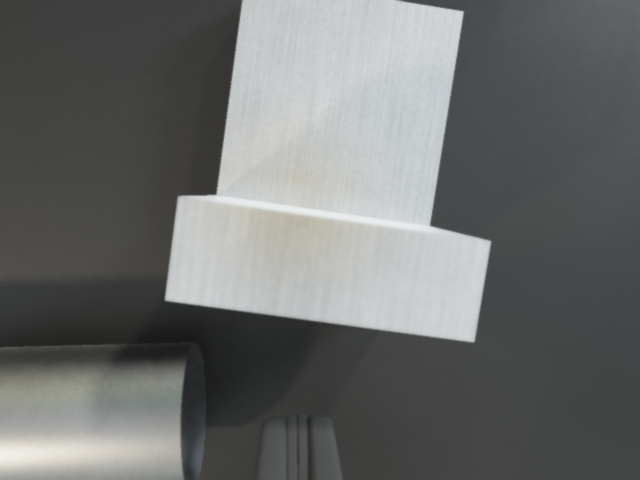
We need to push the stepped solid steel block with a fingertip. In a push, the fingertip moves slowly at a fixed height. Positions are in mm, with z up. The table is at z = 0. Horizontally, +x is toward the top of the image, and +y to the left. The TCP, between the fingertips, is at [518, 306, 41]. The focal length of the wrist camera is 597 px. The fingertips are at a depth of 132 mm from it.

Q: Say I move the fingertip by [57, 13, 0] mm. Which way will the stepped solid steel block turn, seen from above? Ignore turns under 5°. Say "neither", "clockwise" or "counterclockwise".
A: clockwise
